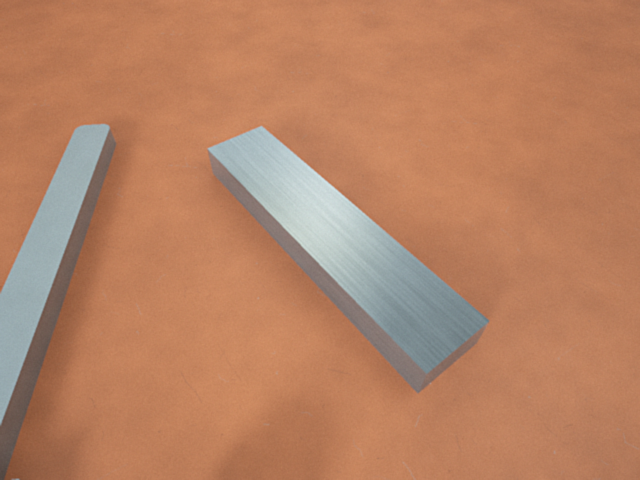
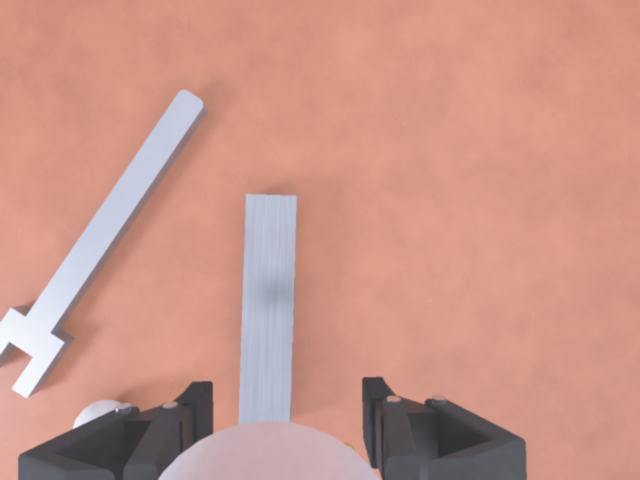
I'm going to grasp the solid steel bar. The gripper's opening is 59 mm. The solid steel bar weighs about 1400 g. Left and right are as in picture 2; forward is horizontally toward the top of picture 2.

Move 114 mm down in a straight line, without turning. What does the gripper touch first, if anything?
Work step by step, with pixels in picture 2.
Path of the gripper's tip: (288, 410) to (298, 338)
Height above the table: 186 mm to 71 mm
Nothing is in the way.
Answer: Nothing
